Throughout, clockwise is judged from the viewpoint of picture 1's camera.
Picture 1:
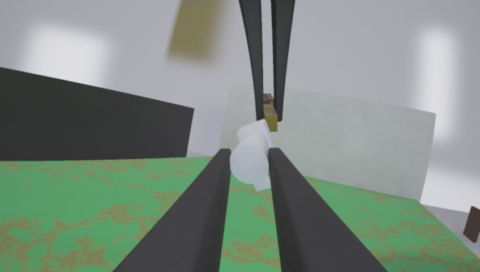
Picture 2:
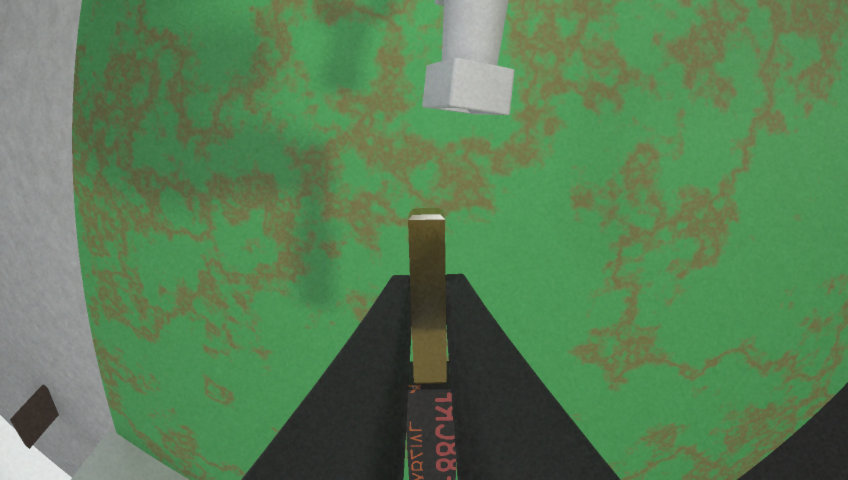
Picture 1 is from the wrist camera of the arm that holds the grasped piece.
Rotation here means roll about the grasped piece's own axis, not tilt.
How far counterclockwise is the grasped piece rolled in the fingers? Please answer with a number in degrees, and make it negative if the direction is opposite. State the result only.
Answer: 21
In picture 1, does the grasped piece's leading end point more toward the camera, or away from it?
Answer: Away
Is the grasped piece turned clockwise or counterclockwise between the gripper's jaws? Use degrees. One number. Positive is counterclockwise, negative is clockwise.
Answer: 21
